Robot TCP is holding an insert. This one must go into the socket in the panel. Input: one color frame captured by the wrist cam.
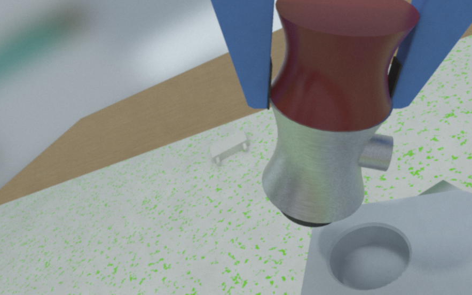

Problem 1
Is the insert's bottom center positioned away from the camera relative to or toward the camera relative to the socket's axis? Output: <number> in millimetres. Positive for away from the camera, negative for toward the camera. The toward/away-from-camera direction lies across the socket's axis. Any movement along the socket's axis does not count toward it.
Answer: 12

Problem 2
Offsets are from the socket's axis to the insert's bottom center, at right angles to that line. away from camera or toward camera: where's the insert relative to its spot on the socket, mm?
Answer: away from camera, 12 mm

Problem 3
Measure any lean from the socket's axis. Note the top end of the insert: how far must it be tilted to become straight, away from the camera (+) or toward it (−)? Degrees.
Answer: 17°

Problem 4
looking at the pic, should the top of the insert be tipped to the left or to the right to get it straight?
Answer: left

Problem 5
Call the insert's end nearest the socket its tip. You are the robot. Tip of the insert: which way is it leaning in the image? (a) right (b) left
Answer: b
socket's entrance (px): (366, 253)
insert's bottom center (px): (308, 201)
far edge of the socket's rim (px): (352, 228)
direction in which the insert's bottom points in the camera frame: [0.00, 0.78, 0.63]
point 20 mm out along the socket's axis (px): (348, 213)
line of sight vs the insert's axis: 42°
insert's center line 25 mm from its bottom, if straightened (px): (281, 147)
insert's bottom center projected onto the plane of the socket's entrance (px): (330, 243)
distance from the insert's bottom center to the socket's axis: 16 mm
